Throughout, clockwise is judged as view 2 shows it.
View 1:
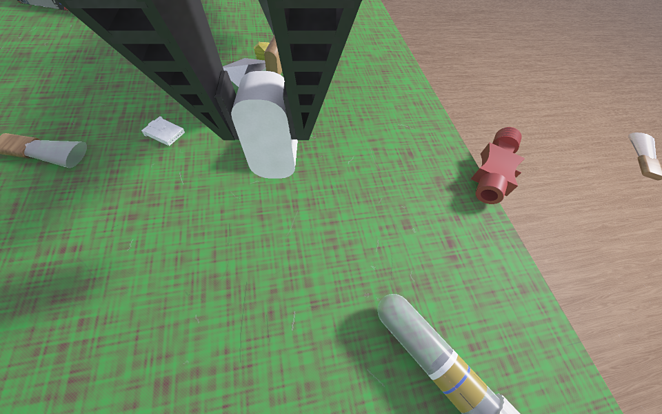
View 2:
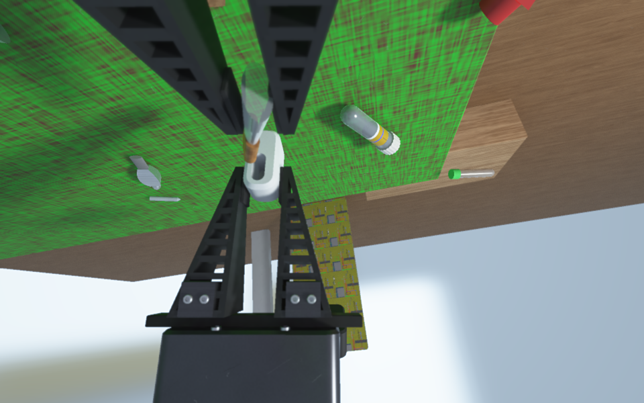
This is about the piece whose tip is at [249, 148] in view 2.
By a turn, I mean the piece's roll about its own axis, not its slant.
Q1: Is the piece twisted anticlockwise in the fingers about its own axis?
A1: yes
